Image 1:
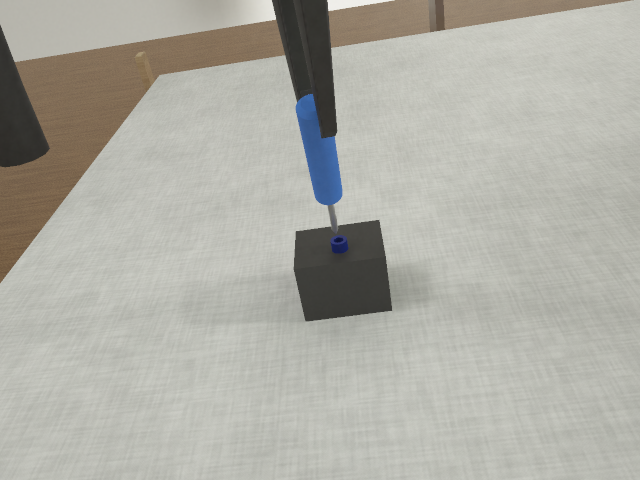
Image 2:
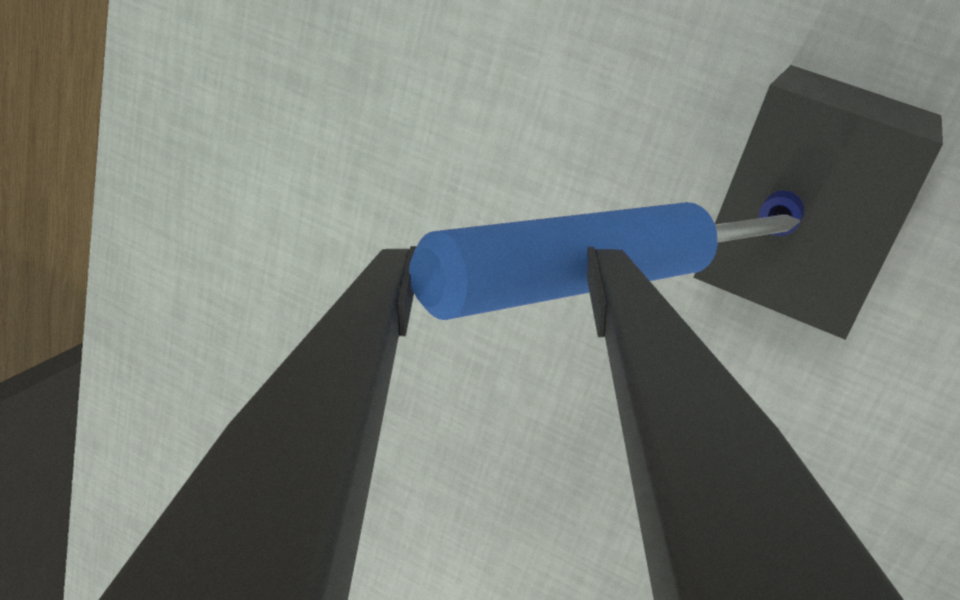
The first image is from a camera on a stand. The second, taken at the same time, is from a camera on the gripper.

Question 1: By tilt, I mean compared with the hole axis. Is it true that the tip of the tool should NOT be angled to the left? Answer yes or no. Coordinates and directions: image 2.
no
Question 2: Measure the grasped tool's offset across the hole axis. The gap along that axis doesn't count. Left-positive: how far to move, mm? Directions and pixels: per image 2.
3.5 mm
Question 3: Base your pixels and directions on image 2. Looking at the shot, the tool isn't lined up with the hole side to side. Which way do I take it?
Left
